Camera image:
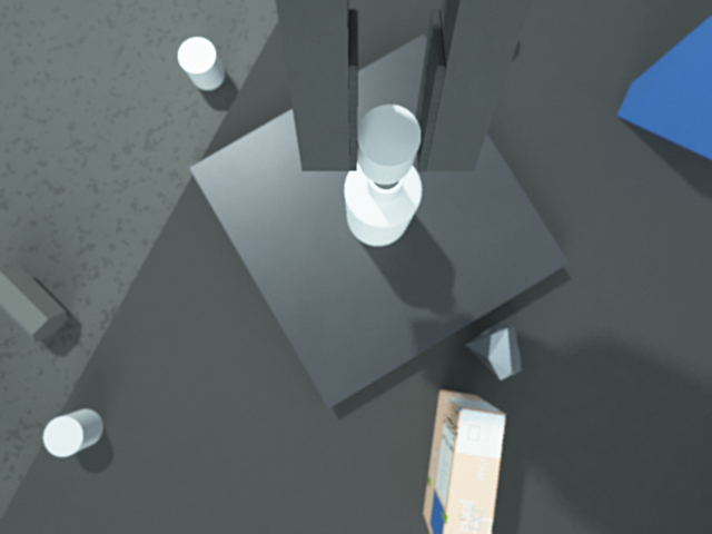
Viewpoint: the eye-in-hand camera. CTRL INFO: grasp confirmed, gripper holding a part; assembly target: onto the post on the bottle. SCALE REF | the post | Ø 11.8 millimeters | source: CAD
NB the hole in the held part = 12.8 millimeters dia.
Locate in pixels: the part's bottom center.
[385, 157]
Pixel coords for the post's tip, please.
[386, 175]
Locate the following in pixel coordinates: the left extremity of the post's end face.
[368, 172]
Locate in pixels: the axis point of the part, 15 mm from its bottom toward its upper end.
[388, 140]
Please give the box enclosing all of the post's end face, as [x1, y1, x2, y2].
[368, 158, 404, 193]
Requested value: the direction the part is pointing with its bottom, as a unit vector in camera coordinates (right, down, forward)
[0.00, 0.09, 1.00]
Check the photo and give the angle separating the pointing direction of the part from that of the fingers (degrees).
20°
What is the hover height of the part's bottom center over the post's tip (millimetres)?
20.4 mm
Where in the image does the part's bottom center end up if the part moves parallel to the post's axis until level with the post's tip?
[381, 175]
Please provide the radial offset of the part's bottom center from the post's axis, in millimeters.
1.4 mm
